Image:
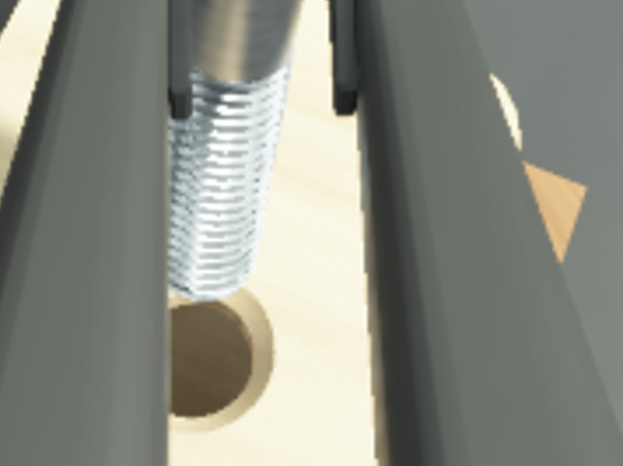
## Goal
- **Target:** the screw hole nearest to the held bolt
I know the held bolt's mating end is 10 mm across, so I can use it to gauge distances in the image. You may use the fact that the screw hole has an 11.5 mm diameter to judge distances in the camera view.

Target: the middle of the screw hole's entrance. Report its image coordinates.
(192, 349)

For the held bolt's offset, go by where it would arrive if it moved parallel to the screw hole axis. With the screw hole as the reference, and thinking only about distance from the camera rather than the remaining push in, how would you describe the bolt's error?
Further from the camera than the target

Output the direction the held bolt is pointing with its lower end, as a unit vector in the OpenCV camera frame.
[-0.11, 0.70, 0.70]

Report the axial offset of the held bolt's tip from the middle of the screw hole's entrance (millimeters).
6 mm

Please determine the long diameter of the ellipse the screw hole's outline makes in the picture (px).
126 px

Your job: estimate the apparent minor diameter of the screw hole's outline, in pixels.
124 px

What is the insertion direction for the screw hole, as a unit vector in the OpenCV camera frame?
[-0.06, 0.51, 0.86]

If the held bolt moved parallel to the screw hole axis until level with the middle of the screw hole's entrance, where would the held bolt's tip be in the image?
(199, 279)

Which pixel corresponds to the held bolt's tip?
(201, 256)

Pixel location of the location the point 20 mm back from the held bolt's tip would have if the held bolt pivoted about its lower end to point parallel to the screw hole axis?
(208, 172)

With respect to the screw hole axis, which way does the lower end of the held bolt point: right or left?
left

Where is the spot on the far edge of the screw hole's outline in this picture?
(197, 288)

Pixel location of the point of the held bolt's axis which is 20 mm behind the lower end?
(222, 118)

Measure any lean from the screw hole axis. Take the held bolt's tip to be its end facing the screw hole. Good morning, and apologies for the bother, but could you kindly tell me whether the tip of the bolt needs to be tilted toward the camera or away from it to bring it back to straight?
Away
